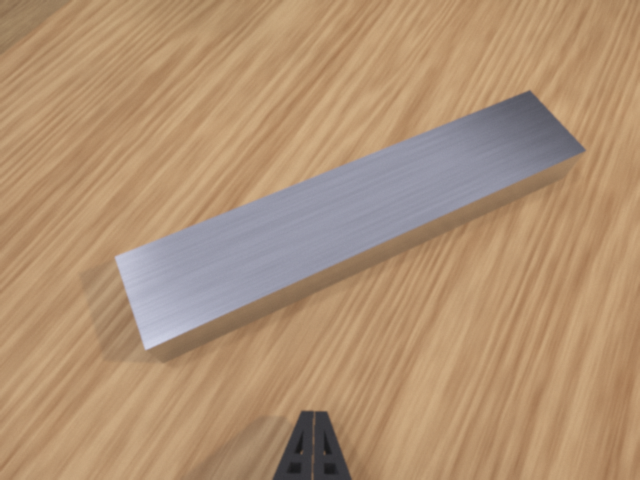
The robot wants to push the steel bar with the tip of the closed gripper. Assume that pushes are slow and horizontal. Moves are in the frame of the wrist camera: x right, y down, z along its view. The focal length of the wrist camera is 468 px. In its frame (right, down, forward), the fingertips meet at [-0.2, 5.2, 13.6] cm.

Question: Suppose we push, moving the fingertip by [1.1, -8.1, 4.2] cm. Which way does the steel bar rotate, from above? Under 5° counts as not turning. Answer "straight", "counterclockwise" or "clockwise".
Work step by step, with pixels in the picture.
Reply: The push goes from [314, 419] to [344, 164].
In the picture, it goes mostly up.
The center of mass is at [364, 213].
The push's line passes left of the center of mass.
Pushing up, left of the center of mass, turns it clockwise.
Answer: clockwise

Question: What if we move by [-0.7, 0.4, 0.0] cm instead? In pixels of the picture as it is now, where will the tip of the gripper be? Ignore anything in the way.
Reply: [289, 433]
